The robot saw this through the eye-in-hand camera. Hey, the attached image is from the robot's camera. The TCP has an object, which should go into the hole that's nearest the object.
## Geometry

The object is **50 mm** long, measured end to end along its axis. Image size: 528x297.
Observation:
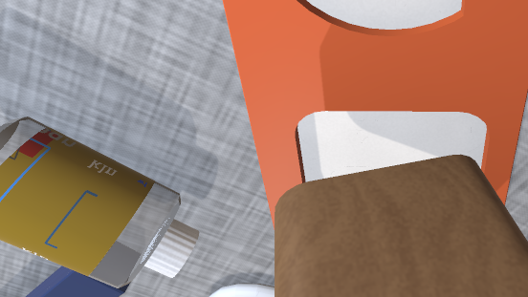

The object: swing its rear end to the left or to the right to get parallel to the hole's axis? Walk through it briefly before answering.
Leading end at (381, 238)
10 mm back along its center line: (391, 274)
If it were straight, that would be at (381, 276)
The difference has a component of 10.4 px to the right
At about 3.85 px/mm, that's 10.4 / 3.85 = 2.7 mm
Its rear end leans asin(2.7 / 10) = 16° that way, so its leading end points to the left
=> left
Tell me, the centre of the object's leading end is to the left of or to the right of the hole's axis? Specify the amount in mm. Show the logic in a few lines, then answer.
Leading end at (381, 238), hole at (391, 181)
Gap along the axis ≈ 16.0 mm
Pushed straight in, it lands at (382, 190)
Its miss has a component of 8.8 px to the left
Scale that way ≈ 3.14 px/mm
Offset = 8.8 / 3.14 = 2.8 mm
=> left, 2.8 mm
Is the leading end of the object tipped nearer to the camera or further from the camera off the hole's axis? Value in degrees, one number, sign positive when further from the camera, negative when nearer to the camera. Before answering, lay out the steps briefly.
Leading end at (381, 238)
10 mm back along its center line: (391, 274)
If it were straight, that would be at (381, 276)
The difference has a component of 0.9 px nearer to the camera
At about 2.24 px/mm, that's 0.9 / 2.24 = 0.4 mm
Its rear end leans asin(0.4 / 10) = 2° that way, so its leading end points further from the camera
=> +2
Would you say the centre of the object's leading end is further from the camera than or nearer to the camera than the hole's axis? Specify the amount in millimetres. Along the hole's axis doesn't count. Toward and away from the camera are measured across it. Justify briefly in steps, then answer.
Leading end at (381, 238), hole at (391, 181)
Gap along the axis ≈ 16.0 mm
Pushed straight in, it lands at (382, 190)
Its miss has a component of 9.2 px further from the camera
Scale that way ≈ 2.17 px/mm
Offset = 9.2 / 2.17 = 4.2 mm
=> further, 4.2 mm
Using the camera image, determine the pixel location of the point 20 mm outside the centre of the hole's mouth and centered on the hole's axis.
(391, 243)
